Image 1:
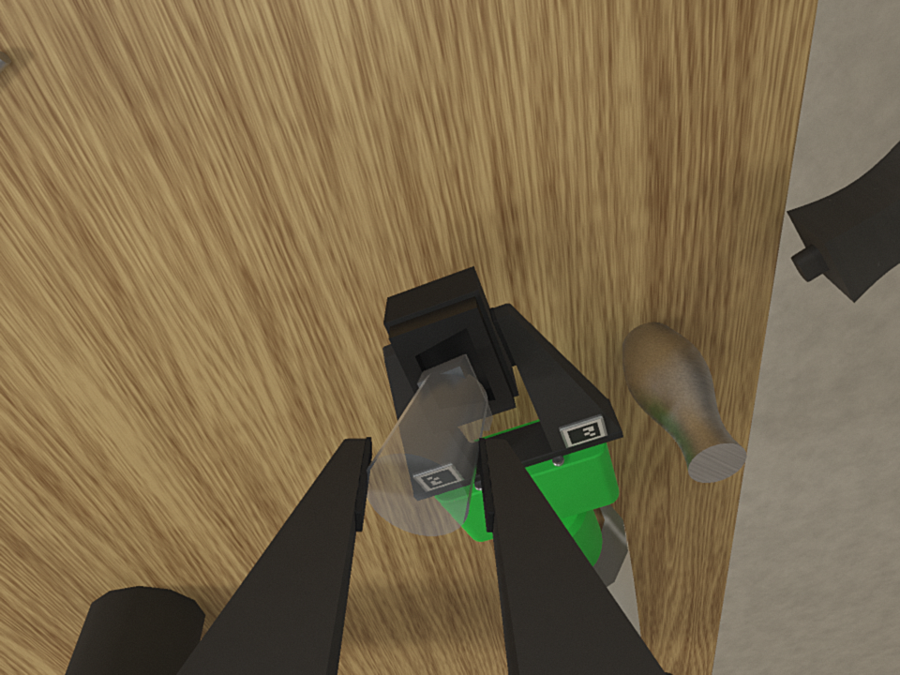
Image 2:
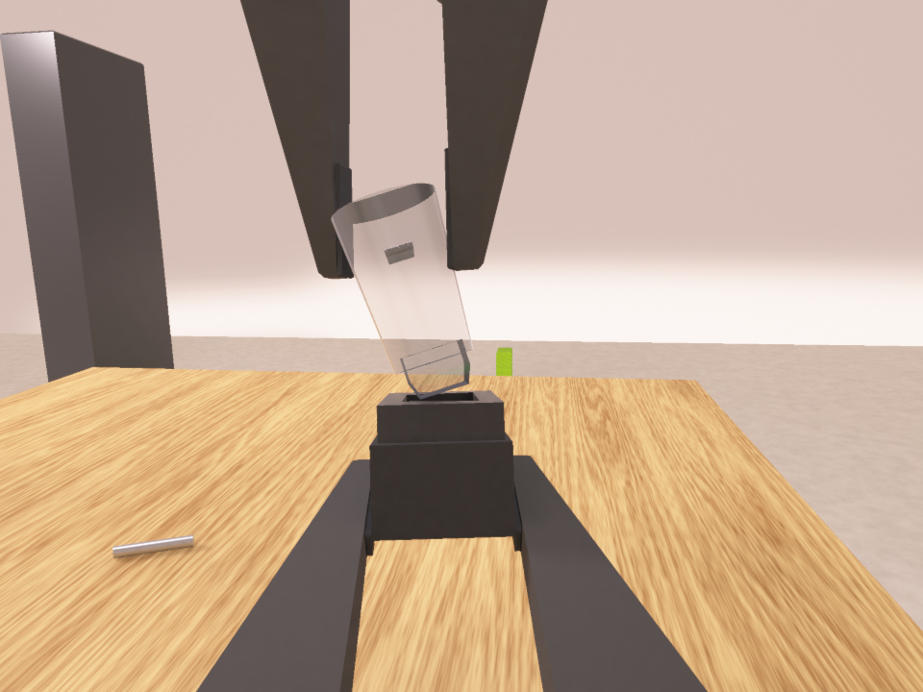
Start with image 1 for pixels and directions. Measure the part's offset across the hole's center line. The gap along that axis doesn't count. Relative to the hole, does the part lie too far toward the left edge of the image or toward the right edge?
It lies too far toward the right edge.

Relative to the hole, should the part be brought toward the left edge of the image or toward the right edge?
It should be brought toward the left edge.

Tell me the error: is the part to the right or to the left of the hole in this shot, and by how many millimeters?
To the right, 1 millimeter

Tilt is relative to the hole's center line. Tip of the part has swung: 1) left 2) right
2

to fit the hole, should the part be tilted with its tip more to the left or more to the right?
left

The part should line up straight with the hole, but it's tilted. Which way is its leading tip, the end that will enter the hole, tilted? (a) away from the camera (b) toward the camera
b

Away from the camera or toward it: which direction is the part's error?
Away from the camera.
